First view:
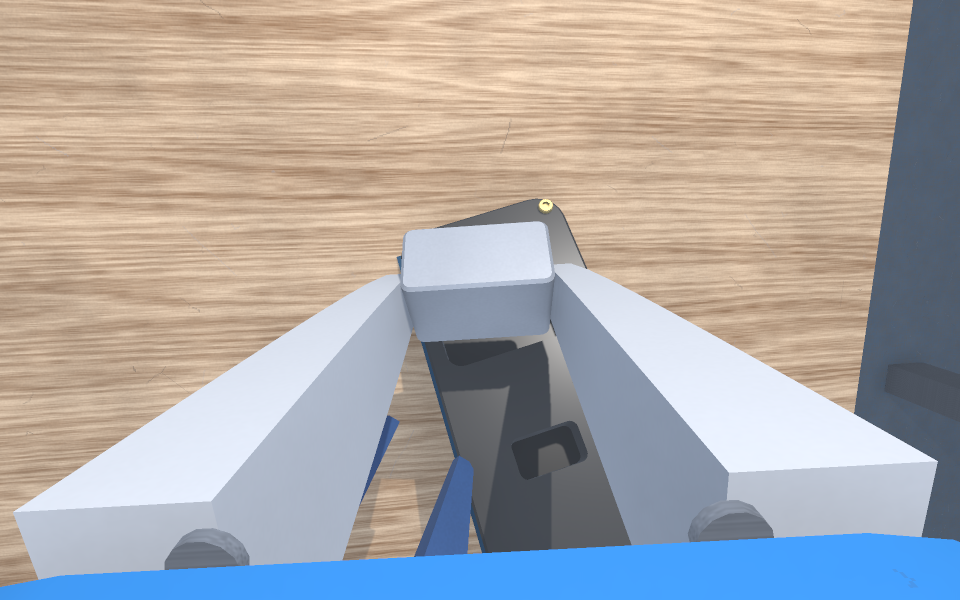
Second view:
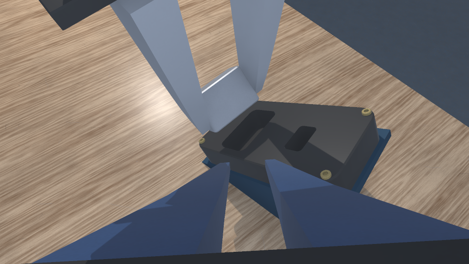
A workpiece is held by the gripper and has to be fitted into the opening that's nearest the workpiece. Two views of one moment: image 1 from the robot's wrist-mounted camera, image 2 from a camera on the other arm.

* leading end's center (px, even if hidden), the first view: (481, 310)
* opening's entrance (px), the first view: (501, 315)
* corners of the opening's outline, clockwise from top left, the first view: (429, 300), (549, 263), (575, 329), (450, 370)
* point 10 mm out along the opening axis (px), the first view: (501, 305)
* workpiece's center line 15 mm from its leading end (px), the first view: (478, 280)
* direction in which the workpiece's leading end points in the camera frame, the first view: [0.06, 0.56, 0.83]
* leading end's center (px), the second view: (233, 115)
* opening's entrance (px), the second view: (248, 128)
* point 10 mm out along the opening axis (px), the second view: (242, 118)
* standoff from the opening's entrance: 19 mm
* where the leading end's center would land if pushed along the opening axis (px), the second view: (245, 135)
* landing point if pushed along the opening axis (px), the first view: (483, 328)

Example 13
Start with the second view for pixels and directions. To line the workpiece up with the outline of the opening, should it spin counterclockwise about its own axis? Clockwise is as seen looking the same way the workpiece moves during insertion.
yes

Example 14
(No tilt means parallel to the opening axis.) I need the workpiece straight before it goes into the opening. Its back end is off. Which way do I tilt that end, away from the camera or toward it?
Toward the camera.

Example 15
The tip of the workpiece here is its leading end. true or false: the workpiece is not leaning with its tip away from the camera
true

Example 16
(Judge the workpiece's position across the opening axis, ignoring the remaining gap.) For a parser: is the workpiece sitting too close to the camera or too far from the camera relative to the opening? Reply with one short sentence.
It is too close to the camera.

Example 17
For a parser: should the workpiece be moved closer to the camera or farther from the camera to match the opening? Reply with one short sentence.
It should be moved farther from the camera.

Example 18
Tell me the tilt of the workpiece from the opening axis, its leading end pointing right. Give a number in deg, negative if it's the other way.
5

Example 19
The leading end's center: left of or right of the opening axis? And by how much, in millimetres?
5 mm left

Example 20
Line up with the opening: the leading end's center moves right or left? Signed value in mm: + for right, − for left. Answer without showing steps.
5

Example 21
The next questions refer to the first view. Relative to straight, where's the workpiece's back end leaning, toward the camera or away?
It's leaning away from the camera.

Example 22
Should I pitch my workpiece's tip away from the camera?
Yes.

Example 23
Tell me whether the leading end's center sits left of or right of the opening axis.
left

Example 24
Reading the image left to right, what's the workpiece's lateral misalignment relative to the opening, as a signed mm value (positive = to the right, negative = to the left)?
-6 mm
